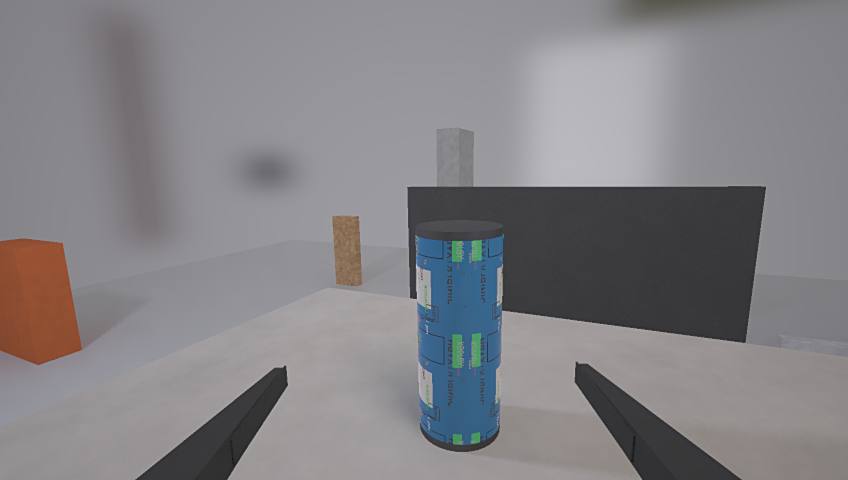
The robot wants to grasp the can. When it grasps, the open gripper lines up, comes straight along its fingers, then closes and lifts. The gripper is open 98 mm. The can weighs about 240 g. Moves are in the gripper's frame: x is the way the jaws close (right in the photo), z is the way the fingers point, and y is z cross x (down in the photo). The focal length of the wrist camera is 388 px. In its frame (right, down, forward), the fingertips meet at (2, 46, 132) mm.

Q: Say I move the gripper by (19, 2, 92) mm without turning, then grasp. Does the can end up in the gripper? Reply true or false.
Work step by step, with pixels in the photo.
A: Open fingertips: (377, 295) and (547, 292)
Their height above the table: 97 mm
Way in: clear.
The fingers overlap it by 7 mm from their tips.
They meet a corner or a slope.
That's too steep for friction to hold.
Answer: false
